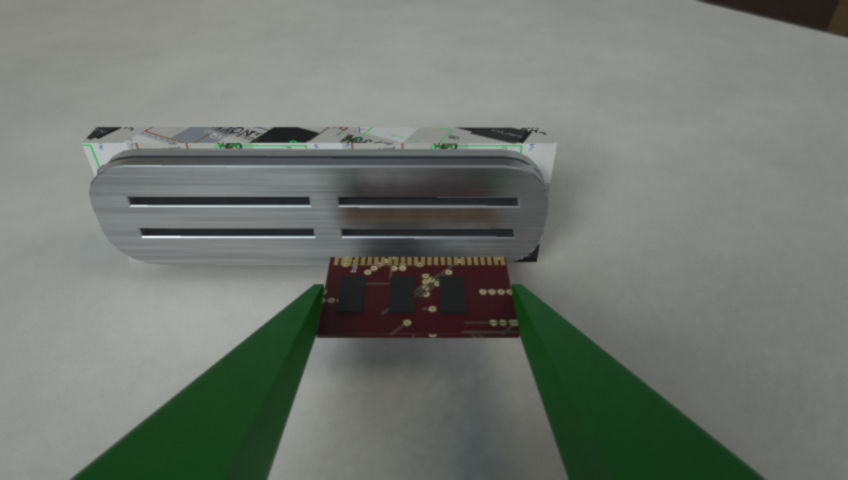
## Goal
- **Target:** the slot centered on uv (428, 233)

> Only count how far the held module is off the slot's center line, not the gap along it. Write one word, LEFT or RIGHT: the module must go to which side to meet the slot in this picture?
RIGHT
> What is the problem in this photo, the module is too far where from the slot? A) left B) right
A
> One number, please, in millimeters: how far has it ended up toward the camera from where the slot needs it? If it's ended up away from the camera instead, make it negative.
-2.8 mm
